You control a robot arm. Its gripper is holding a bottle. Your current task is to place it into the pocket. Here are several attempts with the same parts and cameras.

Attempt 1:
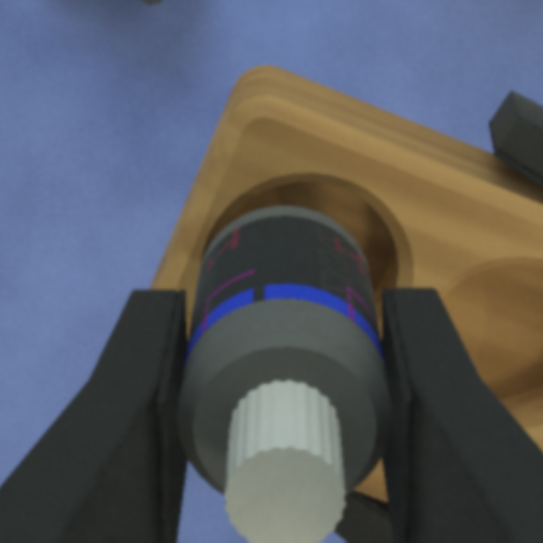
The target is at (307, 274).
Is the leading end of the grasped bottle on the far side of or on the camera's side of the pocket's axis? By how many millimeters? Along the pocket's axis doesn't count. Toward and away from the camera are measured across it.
0 mm
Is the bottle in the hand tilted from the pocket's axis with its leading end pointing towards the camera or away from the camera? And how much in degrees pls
Towards, 3 deg
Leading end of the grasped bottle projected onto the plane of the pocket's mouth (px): (284, 277)

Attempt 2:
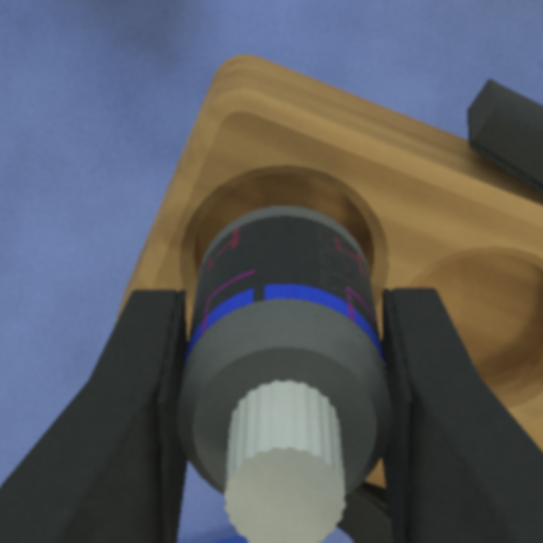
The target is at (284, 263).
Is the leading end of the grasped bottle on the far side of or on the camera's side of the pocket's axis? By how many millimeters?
Far side, 1 mm
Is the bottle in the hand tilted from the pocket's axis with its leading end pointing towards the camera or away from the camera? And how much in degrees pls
0 deg
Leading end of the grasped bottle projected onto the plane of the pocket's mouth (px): (284, 267)

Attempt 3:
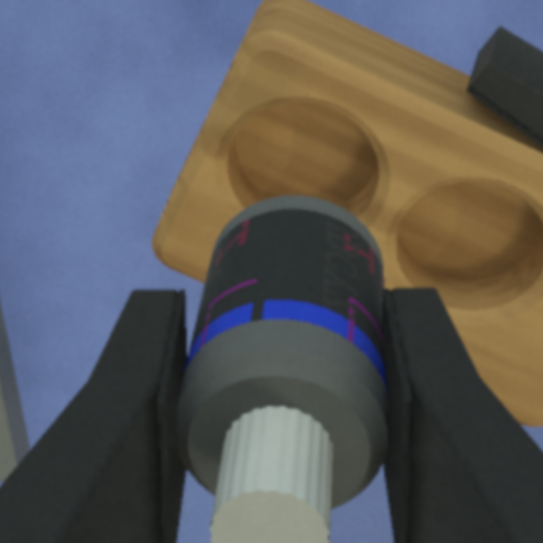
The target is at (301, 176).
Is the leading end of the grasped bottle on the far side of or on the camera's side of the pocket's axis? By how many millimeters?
Camera's side, 6 mm
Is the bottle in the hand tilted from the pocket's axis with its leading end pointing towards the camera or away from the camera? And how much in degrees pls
Towards, 1 deg
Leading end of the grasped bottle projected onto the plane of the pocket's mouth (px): (318, 148)

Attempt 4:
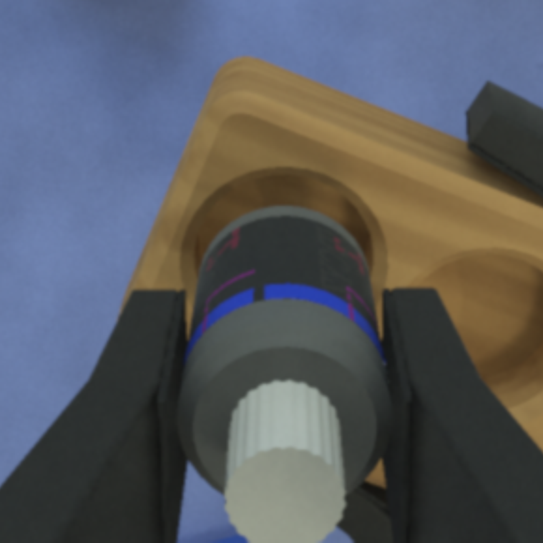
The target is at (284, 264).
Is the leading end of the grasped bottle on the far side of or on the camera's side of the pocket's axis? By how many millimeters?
0 mm
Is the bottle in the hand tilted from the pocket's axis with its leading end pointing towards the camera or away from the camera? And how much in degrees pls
0 deg
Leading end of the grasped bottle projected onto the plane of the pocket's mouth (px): (284, 264)

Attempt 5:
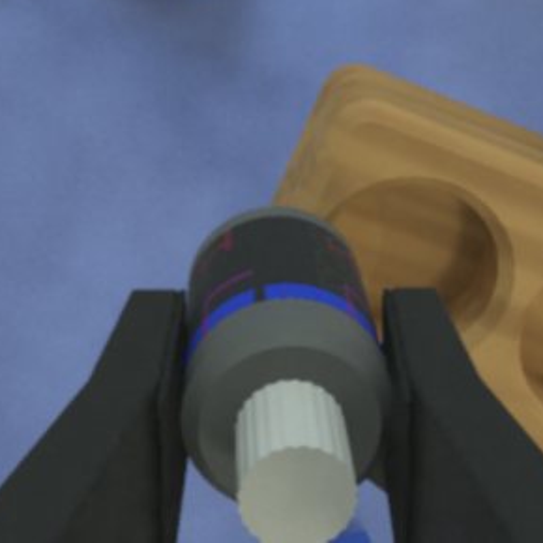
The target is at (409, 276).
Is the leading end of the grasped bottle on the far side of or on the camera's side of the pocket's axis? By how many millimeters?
Camera's side, 3 mm
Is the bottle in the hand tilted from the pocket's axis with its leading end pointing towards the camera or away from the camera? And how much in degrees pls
0 deg
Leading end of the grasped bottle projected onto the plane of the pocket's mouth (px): (273, 278)

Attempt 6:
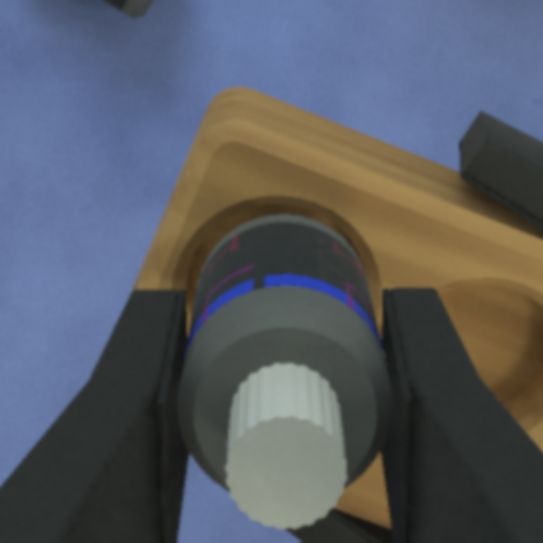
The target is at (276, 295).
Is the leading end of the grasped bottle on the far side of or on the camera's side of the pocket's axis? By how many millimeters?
Camera's side, 2 mm
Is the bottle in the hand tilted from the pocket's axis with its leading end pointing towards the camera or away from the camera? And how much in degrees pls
Away, 3 deg
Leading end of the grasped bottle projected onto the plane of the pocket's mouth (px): (282, 284)

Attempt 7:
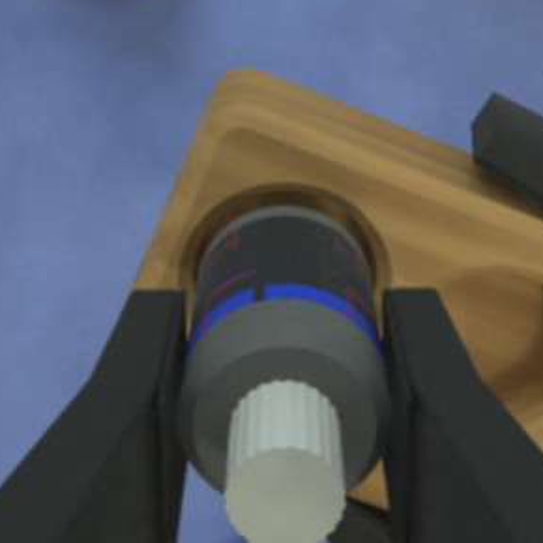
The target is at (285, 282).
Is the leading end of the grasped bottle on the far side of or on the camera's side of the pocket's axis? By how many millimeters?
Camera's side, 1 mm
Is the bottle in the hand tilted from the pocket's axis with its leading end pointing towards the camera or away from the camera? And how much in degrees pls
0 deg
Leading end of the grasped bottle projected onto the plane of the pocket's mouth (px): (284, 279)
